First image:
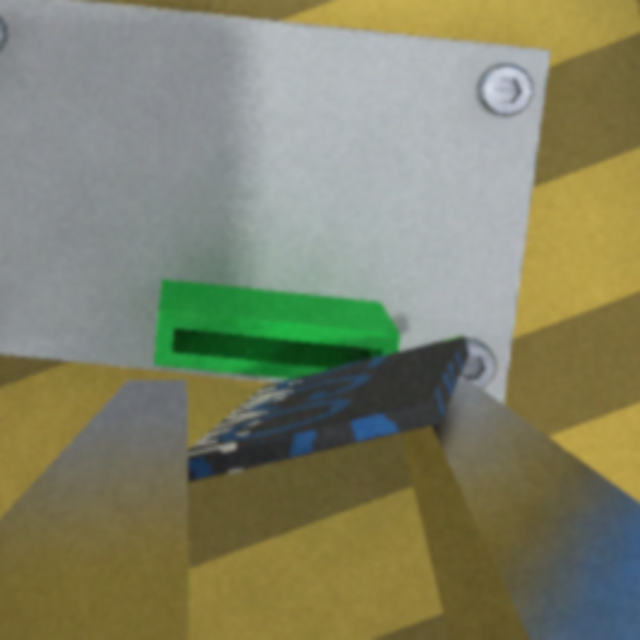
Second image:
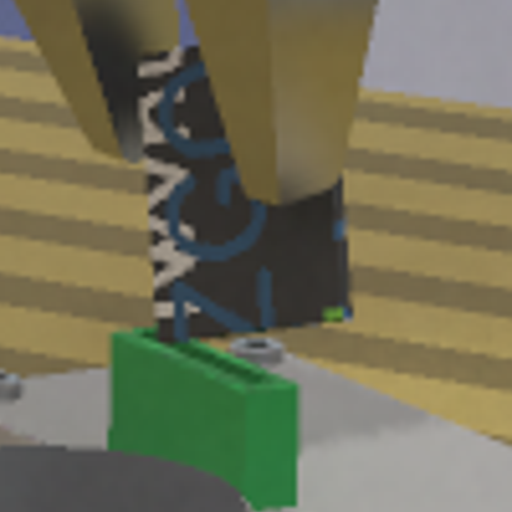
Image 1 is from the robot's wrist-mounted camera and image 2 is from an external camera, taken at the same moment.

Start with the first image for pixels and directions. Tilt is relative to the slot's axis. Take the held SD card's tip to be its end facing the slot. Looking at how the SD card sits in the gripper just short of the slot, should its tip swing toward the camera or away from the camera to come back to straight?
Its tip should swing 14° toward the camera.

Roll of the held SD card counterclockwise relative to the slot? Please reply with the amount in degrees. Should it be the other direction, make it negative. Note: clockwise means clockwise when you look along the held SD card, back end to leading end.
25

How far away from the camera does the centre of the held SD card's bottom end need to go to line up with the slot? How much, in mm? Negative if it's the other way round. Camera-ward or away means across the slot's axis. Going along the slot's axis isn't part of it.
-3.7

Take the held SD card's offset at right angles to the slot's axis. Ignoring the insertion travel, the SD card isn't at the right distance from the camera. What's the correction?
Bring it closer to the camera.

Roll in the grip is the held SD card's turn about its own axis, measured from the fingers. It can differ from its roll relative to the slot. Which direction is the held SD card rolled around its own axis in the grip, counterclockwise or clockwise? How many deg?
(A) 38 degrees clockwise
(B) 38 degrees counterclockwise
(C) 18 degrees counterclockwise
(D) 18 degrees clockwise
C
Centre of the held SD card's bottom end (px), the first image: (364, 369)
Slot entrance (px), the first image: (277, 351)
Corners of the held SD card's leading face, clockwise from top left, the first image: (264, 385), (464, 334), (470, 353), (269, 403)
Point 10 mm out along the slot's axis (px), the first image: (285, 381)
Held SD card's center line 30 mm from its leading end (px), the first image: (306, 437)
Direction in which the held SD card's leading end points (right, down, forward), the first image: [0.32, 0.06, 0.94]
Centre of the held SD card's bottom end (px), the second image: (254, 332)
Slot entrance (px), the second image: (203, 356)
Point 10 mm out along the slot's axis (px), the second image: (205, 267)
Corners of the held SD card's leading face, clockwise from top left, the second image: (157, 344), (342, 319), (353, 320), (168, 344)
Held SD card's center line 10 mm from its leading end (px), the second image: (247, 240)
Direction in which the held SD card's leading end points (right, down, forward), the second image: [0.07, 0.99, -0.13]
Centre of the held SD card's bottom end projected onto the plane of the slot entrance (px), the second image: (253, 375)
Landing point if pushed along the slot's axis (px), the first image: (357, 355)

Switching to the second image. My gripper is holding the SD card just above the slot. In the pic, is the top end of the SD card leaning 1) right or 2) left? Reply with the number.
2

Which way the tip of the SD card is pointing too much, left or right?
It points too much to the right.
